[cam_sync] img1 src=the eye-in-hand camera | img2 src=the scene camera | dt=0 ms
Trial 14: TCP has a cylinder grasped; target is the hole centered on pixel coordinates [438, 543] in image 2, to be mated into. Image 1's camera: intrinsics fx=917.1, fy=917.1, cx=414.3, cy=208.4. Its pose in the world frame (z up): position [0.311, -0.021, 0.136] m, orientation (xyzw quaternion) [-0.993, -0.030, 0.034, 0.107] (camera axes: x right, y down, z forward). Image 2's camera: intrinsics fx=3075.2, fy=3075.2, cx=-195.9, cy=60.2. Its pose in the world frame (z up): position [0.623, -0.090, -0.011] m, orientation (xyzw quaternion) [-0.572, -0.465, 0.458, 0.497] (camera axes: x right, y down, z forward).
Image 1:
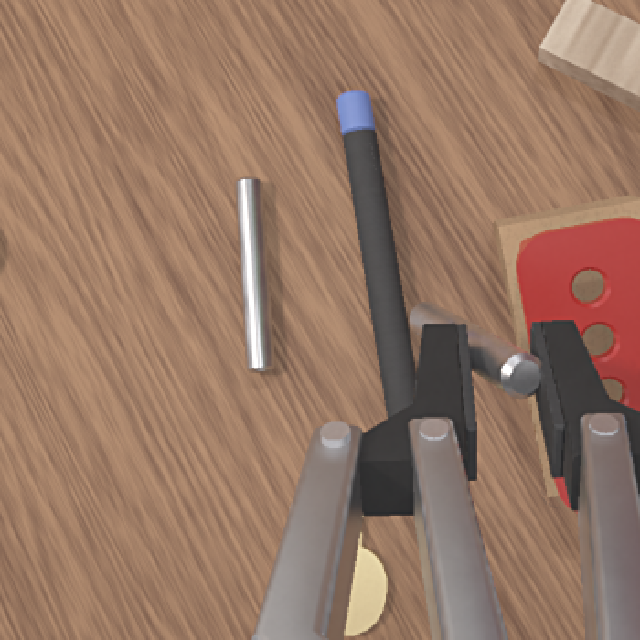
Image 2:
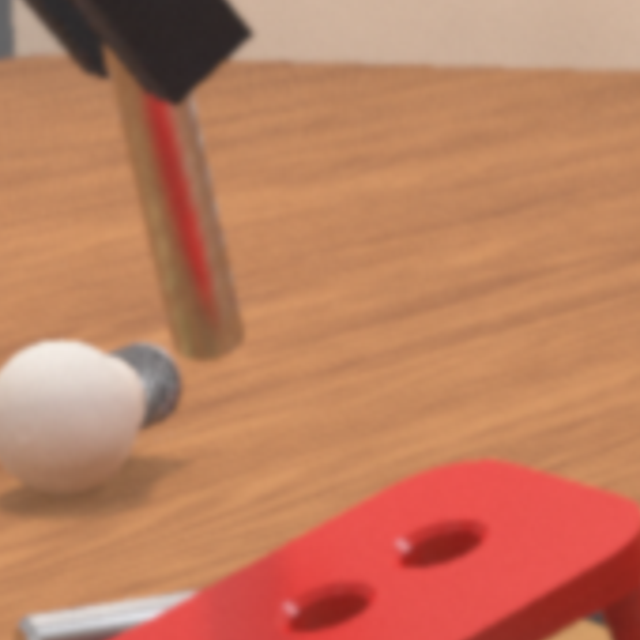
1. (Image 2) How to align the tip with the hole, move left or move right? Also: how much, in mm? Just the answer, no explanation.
Right, 15.5 mm
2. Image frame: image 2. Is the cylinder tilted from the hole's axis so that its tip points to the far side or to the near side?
Far side
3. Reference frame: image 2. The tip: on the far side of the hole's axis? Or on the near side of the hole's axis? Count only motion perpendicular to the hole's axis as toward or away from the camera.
Far side
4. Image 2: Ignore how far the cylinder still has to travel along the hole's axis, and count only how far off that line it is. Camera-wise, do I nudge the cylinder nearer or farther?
nearer
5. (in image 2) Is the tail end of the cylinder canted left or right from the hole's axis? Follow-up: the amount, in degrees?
Right, 6°
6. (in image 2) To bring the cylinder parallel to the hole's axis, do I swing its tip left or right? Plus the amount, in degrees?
Right, 6°
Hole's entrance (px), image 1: (590, 287)
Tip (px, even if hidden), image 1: (424, 318)
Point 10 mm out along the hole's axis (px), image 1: (598, 295)
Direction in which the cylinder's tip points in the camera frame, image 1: [-0.30, -0.07, 0.95]
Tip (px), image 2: (210, 345)
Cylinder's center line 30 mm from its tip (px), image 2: (158, 118)
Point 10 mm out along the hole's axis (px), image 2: (407, 452)
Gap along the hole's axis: 13.8 mm
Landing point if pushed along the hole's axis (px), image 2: (250, 458)
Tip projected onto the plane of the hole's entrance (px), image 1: (424, 306)
